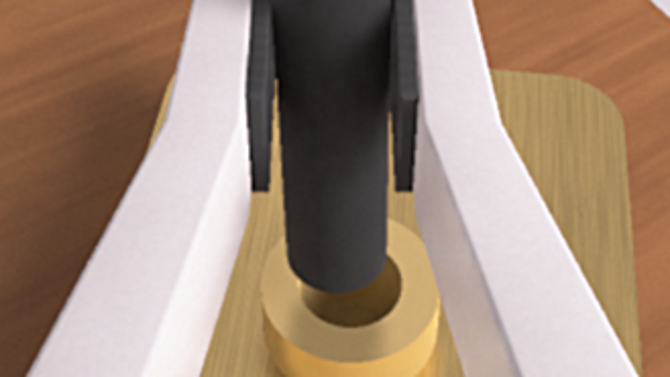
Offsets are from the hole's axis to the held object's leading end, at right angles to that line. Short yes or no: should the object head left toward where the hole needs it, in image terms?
No
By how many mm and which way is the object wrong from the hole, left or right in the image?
2.0 mm left
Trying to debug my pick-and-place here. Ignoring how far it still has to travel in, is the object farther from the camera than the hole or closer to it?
Closer
